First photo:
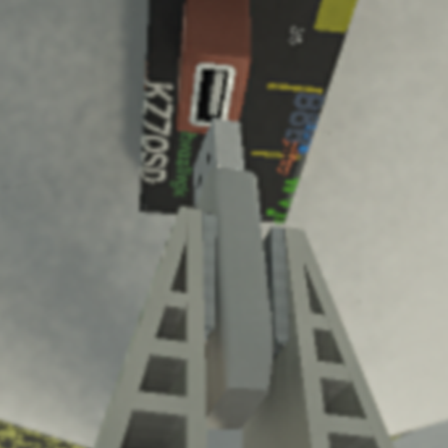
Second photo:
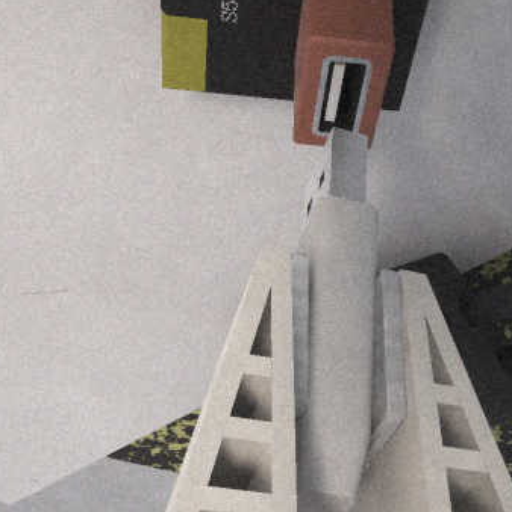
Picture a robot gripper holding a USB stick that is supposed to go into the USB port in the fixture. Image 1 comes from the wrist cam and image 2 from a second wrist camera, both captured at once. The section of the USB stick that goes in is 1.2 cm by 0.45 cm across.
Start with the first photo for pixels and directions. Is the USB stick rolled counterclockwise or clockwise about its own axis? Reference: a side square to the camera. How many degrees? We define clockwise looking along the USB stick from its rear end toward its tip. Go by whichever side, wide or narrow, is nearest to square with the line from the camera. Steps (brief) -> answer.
Across its tip, its midline runs from (202, 143) to (228, 148)
Square to the camera, that would run from (202, 147) to (229, 145)
So it's rolled about 19° clockwise
=> Clockwise, 19°
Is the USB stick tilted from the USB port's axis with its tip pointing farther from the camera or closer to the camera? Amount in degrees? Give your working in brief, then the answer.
If it were straight, the USB stick would be seen about 46° from end-on
It's seen about 45° from end-on
Its rear end leans 46 - 45 = 1° closer to the camera, so its tip points farther from the camera
=> Farther, 1°
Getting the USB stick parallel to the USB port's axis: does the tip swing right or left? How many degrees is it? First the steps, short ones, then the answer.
Tip at (215, 146)
30 mm back along its center line: (226, 299)
If it were straight, that would be at (214, 302)
The difference has a component of 12.2 px right
At about 7.07 px/mm, that's 12.2 / 7.07 = 1.7 mm
Its rear end leans asin(1.7 / 30) = 3° that way, so its tip points left
=> Right, 3°
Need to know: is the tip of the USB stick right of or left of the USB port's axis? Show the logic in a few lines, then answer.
Tip at (215, 146), USB port at (211, 96)
Gap along the axis ≈ 11.3 mm
Pushed straight in, it lands at (216, 97)
Its miss has a component of 4.7 px right
Scale that way ≈ 5.83 px/mm
Offset = 4.7 / 5.83 = 0.8 mm
=> Right
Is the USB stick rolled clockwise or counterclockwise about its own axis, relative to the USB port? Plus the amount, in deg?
Clockwise, 9°
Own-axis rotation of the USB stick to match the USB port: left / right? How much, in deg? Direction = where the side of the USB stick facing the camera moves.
Left, 9°
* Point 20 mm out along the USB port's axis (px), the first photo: (210, 186)
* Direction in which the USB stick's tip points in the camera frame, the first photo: [-0.06, -0.84, 0.54]
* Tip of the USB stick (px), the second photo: (335, 162)
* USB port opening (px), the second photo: (341, 99)
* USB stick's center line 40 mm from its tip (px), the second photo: (316, 454)
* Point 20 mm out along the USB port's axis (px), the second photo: (343, 216)
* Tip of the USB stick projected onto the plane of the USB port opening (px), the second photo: (335, 98)
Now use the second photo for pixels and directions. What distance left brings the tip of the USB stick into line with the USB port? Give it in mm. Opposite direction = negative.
-0.8
